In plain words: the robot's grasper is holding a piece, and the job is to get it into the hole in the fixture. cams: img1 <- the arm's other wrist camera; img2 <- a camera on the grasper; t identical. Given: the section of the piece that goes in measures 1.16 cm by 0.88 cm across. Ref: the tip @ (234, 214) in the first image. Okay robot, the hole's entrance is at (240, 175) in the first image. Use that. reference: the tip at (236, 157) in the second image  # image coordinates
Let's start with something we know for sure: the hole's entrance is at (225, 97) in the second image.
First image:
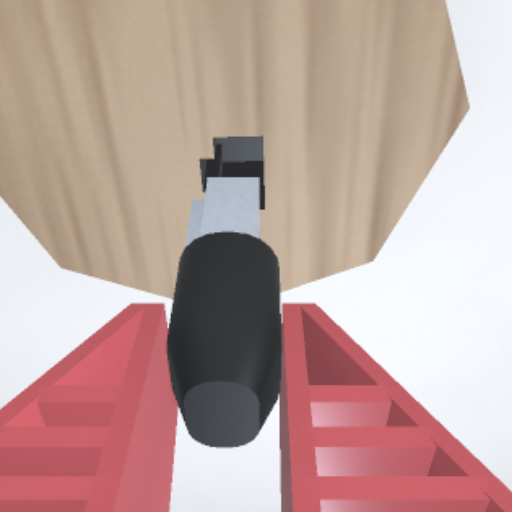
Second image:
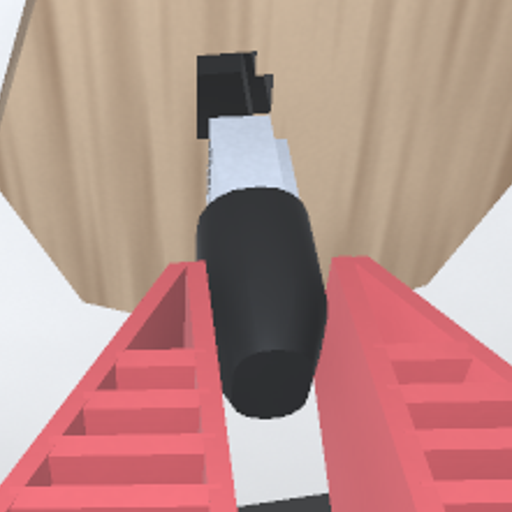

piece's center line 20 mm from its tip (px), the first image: (228, 315)
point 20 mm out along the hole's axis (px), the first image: (236, 257)
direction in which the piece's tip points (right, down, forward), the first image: [0.00, -0.70, 0.72]
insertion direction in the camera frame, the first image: [0.00, -0.70, 0.72]
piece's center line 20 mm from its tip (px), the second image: (254, 276)
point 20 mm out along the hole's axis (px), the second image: (240, 200)
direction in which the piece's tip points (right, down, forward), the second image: [0.03, -0.75, 0.66]
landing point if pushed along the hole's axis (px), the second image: (228, 101)
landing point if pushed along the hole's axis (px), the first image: (237, 170)
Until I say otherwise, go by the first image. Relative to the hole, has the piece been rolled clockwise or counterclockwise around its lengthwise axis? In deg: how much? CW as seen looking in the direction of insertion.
2° clockwise
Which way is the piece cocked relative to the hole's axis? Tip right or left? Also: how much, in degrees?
0°
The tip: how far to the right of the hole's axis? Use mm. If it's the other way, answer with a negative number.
-0.5
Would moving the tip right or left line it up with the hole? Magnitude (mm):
0.5 mm right
